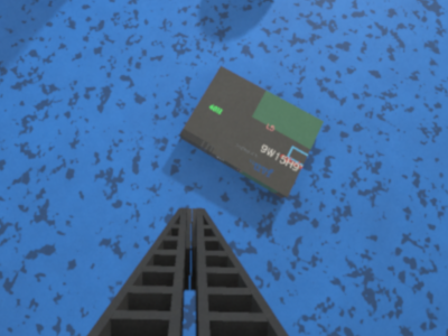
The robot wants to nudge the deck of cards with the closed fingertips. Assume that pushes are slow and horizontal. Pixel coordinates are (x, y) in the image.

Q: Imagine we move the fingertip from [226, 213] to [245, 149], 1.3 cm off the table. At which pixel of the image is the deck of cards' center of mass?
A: [250, 130]

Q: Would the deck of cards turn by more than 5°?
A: No
